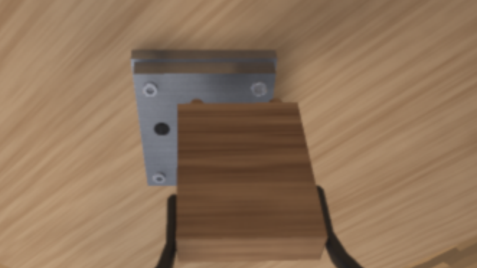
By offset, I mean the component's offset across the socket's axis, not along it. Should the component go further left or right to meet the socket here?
left
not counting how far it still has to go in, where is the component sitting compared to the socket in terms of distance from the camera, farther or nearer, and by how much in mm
nearer, 18.4 mm
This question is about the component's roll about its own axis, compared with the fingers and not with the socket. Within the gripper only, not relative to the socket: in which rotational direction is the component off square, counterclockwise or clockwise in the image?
Clockwise
